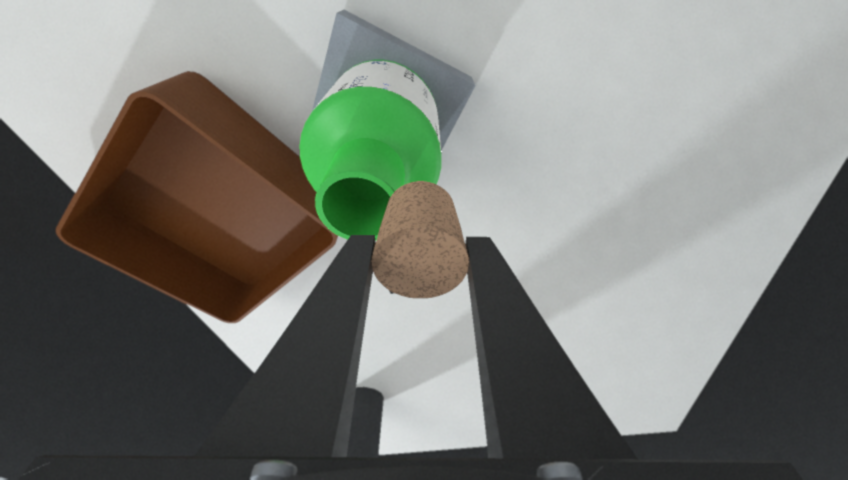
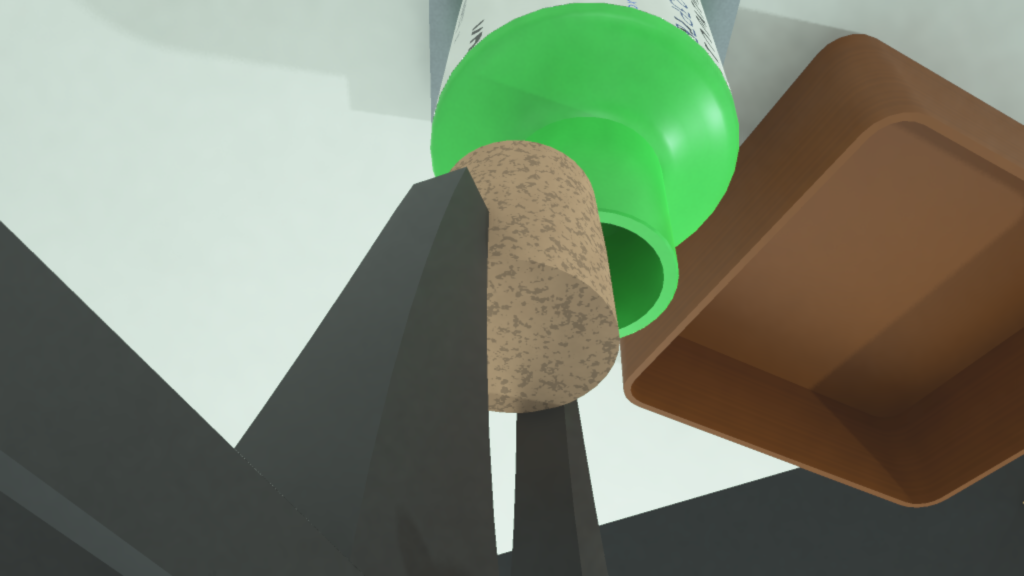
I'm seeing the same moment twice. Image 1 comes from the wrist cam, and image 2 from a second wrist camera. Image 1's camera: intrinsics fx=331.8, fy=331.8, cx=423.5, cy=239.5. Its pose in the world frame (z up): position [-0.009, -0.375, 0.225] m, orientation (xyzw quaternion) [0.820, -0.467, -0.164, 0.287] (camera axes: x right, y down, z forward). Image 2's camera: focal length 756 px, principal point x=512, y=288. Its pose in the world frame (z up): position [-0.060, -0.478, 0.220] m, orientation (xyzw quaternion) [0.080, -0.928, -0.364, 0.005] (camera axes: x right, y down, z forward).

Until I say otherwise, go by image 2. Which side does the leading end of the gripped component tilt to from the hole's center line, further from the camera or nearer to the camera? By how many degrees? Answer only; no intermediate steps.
0°
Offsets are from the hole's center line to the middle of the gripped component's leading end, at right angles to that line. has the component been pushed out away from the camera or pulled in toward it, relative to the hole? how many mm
pulled in toward the camera, 21.0 mm
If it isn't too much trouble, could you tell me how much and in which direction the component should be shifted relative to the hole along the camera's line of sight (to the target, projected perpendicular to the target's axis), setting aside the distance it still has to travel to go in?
21.0 mm away from the camera
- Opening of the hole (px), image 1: x=358, y=209
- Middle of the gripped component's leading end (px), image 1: x=420, y=211
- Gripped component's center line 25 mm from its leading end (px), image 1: x=420, y=257
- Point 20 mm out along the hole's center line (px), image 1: x=349, y=242
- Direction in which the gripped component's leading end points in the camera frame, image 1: [0.00, -0.62, 0.78]
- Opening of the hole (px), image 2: x=586, y=282
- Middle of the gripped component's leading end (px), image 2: x=517, y=207
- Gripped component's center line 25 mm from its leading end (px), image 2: x=509, y=322
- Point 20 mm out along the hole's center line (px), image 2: x=589, y=366
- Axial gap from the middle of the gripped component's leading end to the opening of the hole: 6.3 mm
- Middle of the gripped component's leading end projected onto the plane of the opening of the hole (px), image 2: x=519, y=184
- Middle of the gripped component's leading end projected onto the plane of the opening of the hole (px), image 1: x=421, y=201
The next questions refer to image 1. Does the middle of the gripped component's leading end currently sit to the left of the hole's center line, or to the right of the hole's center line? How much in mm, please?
Right, 22.6 mm
